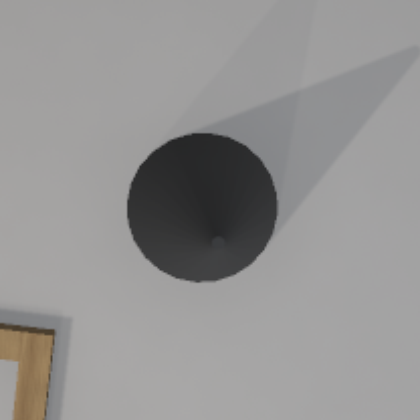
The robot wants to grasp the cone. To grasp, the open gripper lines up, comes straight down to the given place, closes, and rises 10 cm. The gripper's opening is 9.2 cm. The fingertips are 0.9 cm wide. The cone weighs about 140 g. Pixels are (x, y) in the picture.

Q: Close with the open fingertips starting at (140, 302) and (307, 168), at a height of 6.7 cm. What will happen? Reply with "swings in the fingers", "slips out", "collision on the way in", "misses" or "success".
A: success
